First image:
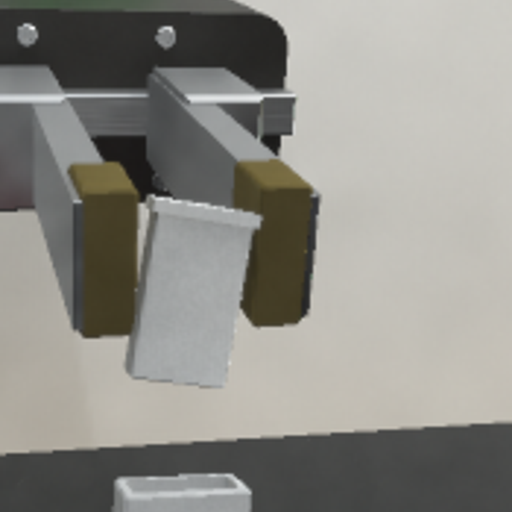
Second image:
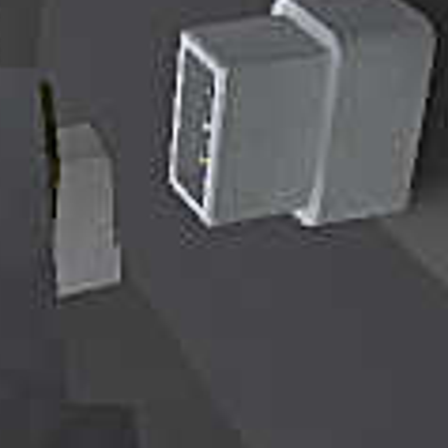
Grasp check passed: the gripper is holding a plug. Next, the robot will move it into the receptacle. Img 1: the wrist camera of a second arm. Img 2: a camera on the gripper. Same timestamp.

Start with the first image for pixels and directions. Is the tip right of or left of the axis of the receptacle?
Left

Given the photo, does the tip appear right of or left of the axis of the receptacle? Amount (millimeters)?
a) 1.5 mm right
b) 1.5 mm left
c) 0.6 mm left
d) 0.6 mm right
b

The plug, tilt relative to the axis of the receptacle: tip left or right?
Left

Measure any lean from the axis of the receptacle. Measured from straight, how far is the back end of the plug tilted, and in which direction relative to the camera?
4°, toward the camera

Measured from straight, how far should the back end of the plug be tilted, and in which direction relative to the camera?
4°, away from the camera

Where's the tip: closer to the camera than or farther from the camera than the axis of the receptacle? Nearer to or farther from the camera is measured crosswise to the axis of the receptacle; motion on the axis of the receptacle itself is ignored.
Farther

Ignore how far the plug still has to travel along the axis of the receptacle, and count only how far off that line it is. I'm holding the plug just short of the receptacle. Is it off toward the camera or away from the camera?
It's off away from the camera.

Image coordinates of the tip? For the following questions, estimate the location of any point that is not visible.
(173, 378)

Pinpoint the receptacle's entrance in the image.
(181, 484)

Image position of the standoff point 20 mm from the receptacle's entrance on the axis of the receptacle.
(184, 351)

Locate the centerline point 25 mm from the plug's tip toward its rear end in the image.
(200, 224)

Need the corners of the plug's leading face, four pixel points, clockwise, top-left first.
(122, 368), (215, 379), (225, 389), (129, 378)

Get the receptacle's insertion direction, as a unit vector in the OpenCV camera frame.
[-0.02, 1.00, 0.06]

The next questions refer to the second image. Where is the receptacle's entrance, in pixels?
(194, 128)

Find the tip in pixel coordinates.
(105, 202)

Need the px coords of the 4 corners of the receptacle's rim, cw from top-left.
(185, 45), (216, 74), (202, 210), (173, 177)

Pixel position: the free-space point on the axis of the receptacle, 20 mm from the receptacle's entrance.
(18, 157)

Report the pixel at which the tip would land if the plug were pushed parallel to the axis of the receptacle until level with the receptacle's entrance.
(236, 179)

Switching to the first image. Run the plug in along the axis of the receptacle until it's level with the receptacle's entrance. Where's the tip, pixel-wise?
(172, 467)
